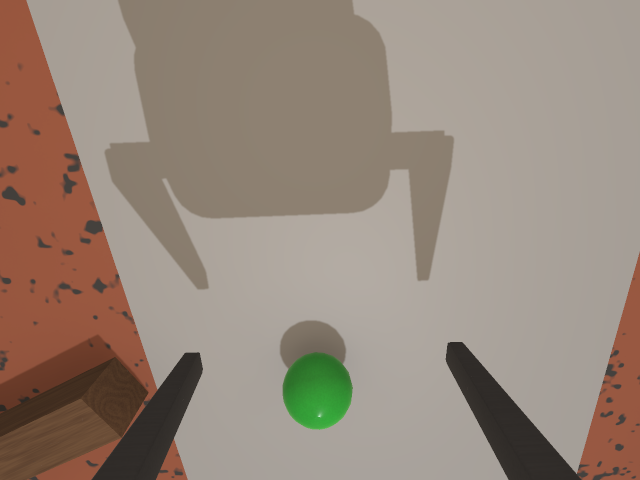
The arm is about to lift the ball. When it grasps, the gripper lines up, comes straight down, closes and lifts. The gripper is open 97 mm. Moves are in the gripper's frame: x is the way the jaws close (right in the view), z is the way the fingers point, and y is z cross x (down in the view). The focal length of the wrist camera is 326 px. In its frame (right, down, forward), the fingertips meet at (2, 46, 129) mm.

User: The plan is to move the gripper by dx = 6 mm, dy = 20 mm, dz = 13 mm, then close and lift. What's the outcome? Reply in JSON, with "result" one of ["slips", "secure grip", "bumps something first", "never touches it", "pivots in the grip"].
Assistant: {"result": "slips"}

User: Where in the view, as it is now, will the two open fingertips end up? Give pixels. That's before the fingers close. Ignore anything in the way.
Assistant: (230, 377) and (444, 368)

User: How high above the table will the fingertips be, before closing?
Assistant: 21 mm

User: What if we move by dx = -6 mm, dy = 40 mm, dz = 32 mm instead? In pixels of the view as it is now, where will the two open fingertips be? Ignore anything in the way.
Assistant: (222, 379) and (405, 372)
